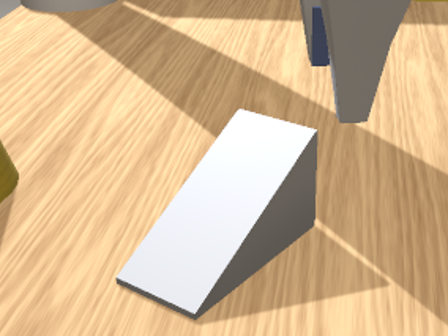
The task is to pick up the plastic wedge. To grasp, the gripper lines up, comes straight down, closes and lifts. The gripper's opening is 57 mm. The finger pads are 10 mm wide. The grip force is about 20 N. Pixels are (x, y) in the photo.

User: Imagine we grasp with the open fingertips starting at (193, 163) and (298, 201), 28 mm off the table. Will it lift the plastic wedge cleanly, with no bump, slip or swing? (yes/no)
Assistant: yes
